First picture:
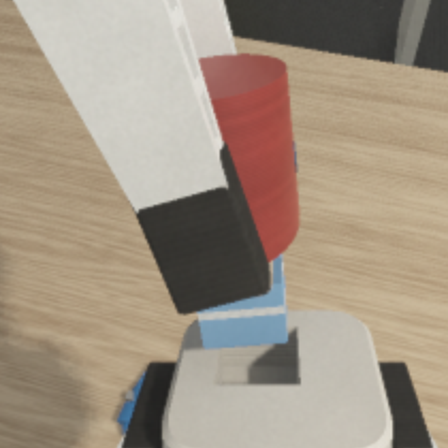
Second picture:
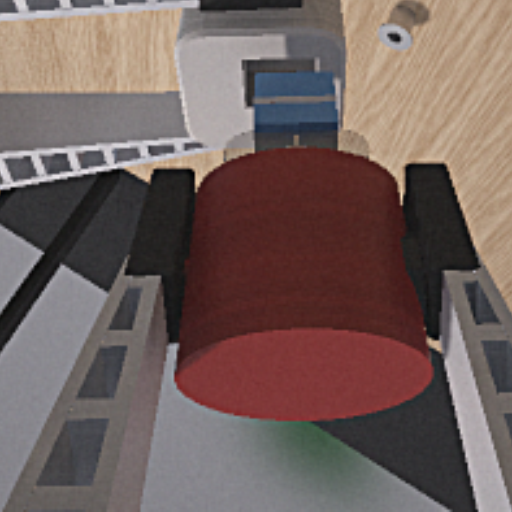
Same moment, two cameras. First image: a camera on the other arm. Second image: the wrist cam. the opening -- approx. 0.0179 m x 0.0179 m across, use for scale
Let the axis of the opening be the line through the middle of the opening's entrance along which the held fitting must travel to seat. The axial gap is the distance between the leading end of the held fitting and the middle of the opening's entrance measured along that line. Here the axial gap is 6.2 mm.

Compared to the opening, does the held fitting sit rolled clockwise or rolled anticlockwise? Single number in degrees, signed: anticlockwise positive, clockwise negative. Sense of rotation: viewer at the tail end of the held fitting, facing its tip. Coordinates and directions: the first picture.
1

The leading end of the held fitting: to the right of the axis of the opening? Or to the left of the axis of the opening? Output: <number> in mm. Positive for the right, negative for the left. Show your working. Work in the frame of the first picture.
Tip at x=247, y=319, opening at x=258, y=353
Gap along the axis ≈ 6.2 mm
Pushed straight in, it lands at x=248, y=342
Its miss has a component of 9.8 px to the left
Scale that way ≈ 4.48 px/mm
Offset = 9.8 / 4.48 = 2.2 mm
Answer: -2.2

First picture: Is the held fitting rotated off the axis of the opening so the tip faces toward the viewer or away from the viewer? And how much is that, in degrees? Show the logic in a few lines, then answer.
If it were straight, the held fitting would be seen about 51° from end-on
It's seen about 52° from end-on
Its tail end leans 52 - 51 = 1° away from the viewer, so its tip points toward the viewer
Answer: 1 deg toward

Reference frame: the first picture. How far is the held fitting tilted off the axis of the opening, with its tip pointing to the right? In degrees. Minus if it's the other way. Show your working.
Tip at x=247, y=319
50 mm back along its center line: x=219, y=104
If it were straight, that would be at x=243, y=103
The difference has a component of 24.0 px to the left
At about 5.2 px/mm, that's 24.0 / 5.2 = 4.6 mm
Its tail end leans asin(4.6 / 50) = 5° that way, so its tip points to the right
Answer: 5

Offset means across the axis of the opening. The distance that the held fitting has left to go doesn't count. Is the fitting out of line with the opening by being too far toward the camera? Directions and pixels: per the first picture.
No

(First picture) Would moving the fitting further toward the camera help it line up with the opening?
Yes

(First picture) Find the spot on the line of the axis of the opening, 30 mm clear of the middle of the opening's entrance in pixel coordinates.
x=256, y=233

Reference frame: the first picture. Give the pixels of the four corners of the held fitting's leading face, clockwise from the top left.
x=214, y=299, x=284, y=293, x=286, y=342, x=206, y=349

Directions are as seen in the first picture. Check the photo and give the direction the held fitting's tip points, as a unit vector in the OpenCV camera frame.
[0.09, 0.95, 0.31]

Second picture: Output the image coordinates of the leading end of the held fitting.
x=294, y=98

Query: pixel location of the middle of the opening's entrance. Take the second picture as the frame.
x=280, y=84

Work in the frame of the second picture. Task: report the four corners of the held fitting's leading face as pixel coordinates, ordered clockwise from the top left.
x=257, y=73, x=331, y=71, x=330, y=123, x=260, y=125

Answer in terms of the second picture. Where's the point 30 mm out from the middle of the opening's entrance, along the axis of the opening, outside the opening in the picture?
x=280, y=204

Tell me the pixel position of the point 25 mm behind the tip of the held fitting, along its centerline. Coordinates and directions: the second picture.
x=297, y=196

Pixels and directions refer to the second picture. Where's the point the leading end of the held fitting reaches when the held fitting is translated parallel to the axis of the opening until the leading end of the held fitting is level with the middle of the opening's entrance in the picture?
x=294, y=77

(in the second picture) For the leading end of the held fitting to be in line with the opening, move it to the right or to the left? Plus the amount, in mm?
3.4 mm left

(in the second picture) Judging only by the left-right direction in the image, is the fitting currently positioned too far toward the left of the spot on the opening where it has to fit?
No
